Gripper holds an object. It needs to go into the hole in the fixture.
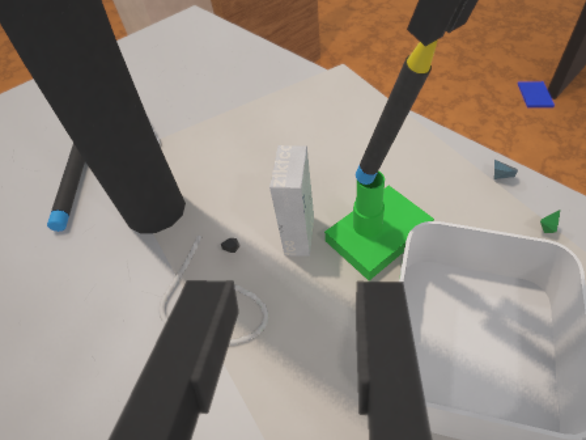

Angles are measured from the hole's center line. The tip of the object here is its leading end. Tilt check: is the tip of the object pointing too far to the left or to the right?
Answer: left
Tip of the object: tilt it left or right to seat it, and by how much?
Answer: Right by 13°
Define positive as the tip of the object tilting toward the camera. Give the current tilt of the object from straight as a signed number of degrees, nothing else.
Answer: -11
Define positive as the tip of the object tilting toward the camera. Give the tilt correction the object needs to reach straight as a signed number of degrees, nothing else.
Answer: 11
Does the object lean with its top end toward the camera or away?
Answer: toward
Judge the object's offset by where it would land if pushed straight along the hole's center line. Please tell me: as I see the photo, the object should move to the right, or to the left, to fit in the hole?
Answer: To the right
